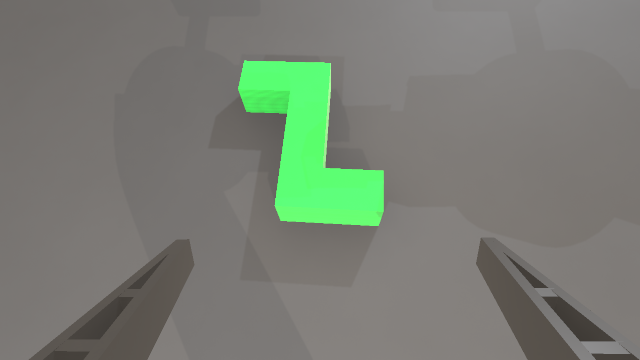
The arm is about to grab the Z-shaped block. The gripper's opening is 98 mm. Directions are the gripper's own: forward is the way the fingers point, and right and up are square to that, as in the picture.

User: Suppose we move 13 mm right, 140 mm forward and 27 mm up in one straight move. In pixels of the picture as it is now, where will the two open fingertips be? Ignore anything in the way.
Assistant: (277, 96) and (423, 93)

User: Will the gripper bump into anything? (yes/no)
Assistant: no

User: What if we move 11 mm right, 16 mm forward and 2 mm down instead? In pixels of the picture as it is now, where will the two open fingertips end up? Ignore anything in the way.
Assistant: (234, 232) and (490, 230)

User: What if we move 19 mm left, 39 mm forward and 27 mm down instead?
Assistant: (191, 250) and (395, 249)

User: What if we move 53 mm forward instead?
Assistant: (231, 187) and (435, 185)

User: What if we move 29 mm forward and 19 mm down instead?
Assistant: (222, 248) and (445, 246)
